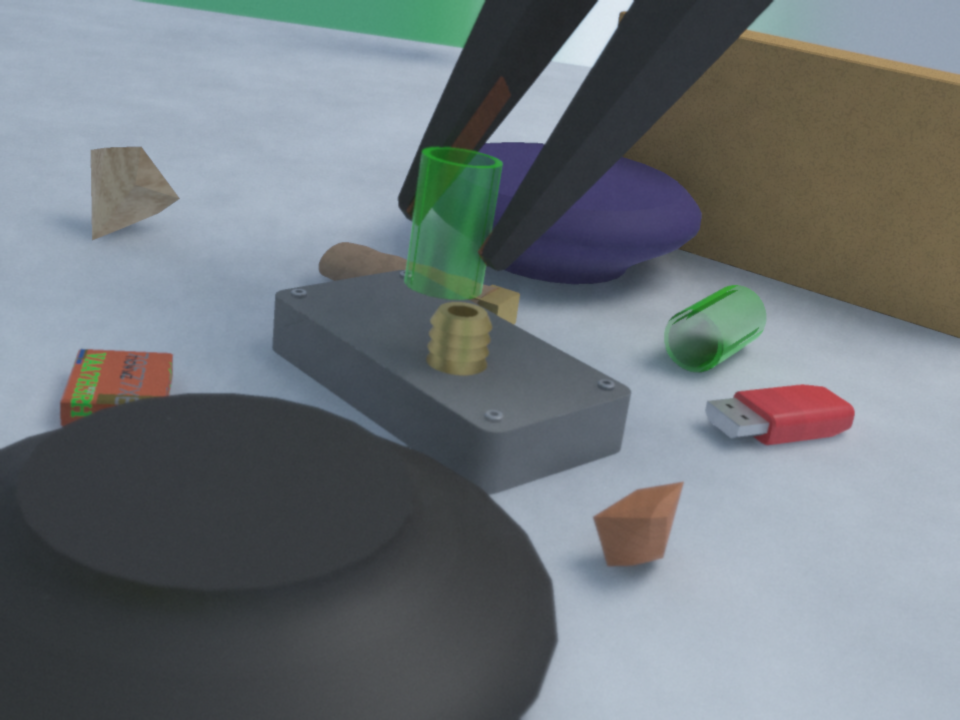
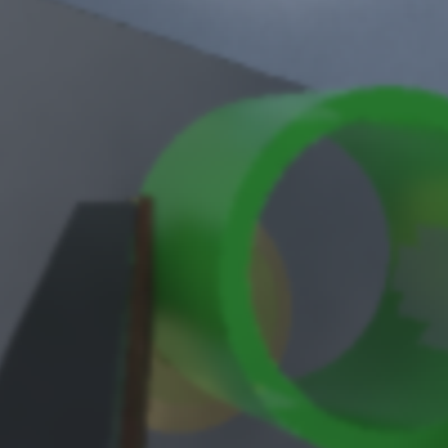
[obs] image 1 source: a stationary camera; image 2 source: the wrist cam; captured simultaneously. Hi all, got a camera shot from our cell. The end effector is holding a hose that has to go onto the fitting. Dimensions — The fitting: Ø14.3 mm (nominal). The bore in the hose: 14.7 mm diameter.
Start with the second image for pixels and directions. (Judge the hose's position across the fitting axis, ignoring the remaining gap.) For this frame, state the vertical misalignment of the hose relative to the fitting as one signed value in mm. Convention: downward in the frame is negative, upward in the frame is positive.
+3.3 mm

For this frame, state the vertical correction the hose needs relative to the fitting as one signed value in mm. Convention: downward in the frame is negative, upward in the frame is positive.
-3.3 mm

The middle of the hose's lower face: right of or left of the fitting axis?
Right

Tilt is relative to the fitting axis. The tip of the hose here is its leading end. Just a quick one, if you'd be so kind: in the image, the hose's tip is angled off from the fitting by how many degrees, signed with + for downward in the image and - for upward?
-4°

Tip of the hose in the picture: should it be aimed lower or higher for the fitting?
lower
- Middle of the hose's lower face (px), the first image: [442, 287]
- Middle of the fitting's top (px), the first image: [462, 311]
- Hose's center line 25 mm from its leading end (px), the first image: [459, 179]
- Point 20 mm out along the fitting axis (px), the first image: [472, 228]
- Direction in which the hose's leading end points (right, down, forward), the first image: [-0.15, 0.92, 0.35]
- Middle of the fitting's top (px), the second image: [189, 307]
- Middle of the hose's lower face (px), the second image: [271, 249]
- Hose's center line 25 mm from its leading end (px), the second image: [370, 267]
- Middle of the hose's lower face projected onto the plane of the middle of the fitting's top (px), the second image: [253, 252]
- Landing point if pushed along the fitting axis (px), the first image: [440, 309]

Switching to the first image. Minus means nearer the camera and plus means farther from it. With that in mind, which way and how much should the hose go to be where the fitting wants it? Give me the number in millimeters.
+0.7 mm

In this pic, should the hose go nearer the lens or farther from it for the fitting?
Farther
